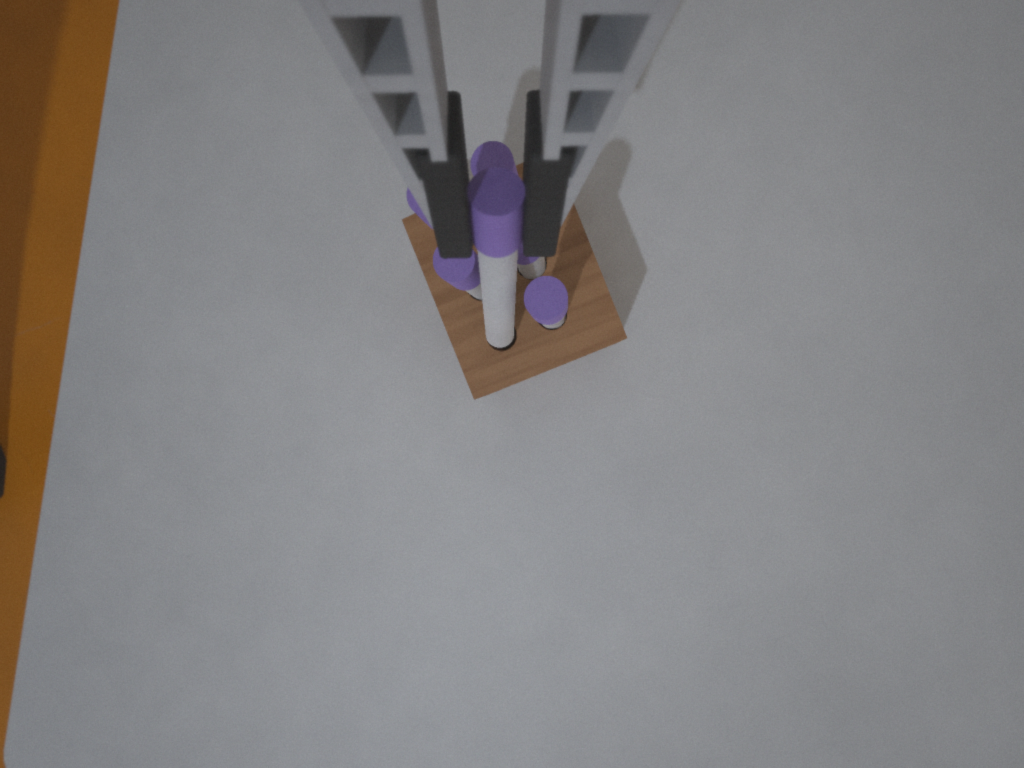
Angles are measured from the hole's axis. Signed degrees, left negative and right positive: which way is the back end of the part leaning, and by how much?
+7.4°

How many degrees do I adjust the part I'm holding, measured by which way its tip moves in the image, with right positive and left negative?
7.4°

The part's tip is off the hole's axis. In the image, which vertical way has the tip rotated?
Down

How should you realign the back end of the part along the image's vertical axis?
Tilt it down
